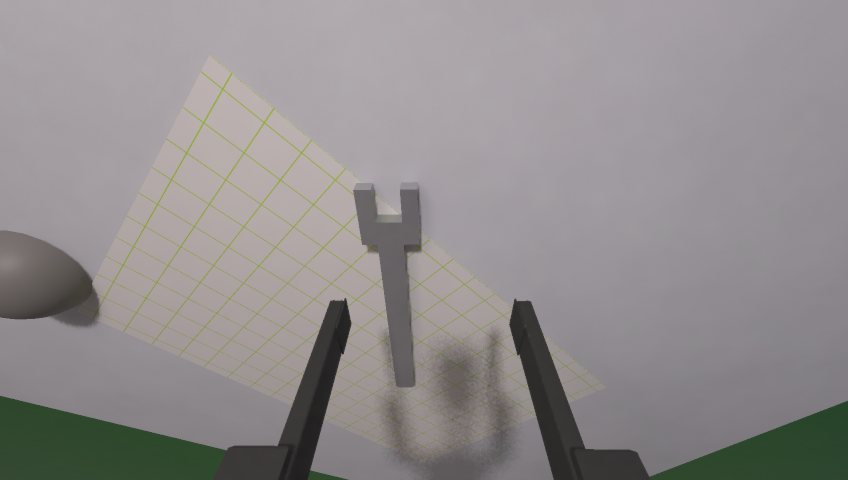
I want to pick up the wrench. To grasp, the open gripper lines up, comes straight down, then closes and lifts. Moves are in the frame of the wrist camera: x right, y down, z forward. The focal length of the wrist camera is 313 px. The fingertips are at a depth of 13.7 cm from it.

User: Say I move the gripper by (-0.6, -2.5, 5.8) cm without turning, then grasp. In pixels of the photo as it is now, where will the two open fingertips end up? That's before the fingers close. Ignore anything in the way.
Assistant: (362, 250) and (476, 250)

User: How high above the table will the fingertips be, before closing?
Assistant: 0.6 cm

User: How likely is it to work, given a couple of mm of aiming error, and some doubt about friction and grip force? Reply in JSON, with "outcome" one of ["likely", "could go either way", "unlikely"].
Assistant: {"outcome": "could go either way"}

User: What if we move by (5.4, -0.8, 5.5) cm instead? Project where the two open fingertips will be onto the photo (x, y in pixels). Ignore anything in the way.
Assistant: (458, 277) and (575, 277)

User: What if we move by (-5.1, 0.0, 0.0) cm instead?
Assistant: (233, 311) and (395, 311)
